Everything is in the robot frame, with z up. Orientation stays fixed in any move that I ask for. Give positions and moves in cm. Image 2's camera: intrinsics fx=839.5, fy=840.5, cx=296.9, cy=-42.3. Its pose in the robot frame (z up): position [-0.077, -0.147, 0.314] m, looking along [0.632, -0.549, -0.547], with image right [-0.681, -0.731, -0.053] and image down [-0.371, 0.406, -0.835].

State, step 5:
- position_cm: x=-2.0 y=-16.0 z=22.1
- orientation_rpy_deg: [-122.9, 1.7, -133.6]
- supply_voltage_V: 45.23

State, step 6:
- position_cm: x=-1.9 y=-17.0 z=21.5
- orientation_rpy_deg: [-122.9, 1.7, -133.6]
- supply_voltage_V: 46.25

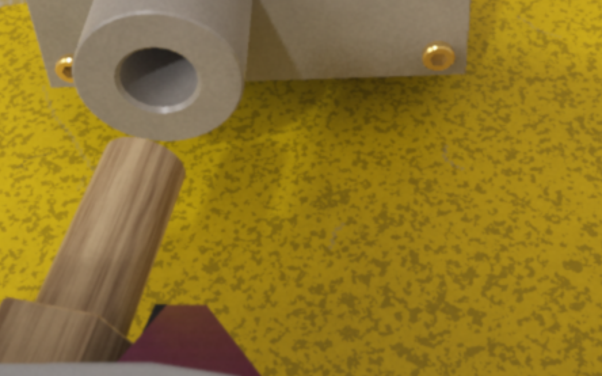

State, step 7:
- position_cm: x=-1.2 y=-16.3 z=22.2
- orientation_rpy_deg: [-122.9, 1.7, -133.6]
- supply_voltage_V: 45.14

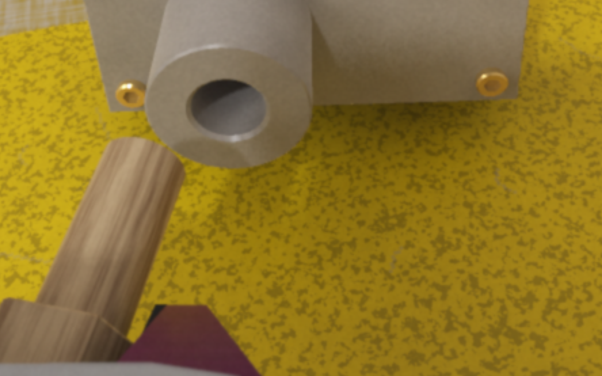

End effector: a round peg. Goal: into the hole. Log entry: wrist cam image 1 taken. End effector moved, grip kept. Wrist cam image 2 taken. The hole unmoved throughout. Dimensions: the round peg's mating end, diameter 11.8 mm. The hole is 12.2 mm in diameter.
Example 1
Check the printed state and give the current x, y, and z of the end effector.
x=-1.2 y=-16.3 z=22.2
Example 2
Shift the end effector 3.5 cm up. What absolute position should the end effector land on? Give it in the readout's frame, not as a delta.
x=-1.2 y=-16.3 z=25.7
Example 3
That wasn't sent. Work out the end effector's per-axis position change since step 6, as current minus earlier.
x=0.7 y=0.7 z=0.7
